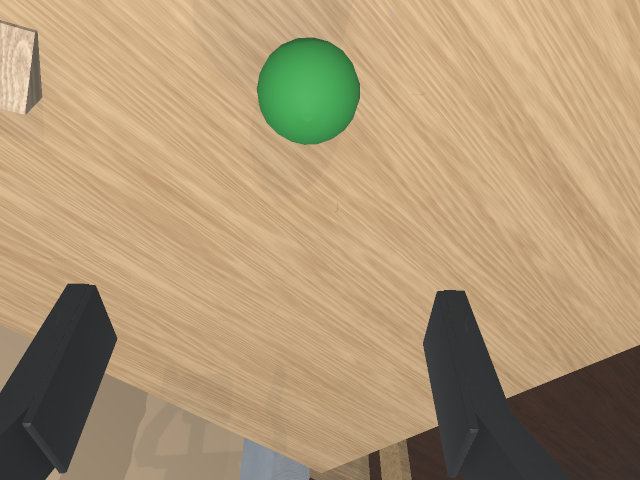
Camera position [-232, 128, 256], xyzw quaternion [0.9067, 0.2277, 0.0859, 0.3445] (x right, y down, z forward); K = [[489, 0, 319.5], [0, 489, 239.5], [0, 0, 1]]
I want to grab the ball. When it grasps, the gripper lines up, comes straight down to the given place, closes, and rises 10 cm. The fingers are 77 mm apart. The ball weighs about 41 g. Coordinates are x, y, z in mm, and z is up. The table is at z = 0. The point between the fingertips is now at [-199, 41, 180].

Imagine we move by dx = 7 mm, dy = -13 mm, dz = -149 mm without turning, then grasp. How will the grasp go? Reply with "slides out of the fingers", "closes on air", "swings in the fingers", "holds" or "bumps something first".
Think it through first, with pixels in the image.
Open fingertips: [216, 94] and [374, 97]
Their height above the table: 31 mm
Way in: clear.
The fingers overlap it by 20 mm from their tips.
Width at the pads: 49 mm
Once gripped, the pads press on it about 10° from head-on.
Weight: about 41 g
Center of mass: [308, 92], 1 mm horizontally from the middle of where it's gripped
The pads can hold that.
Answer: holds
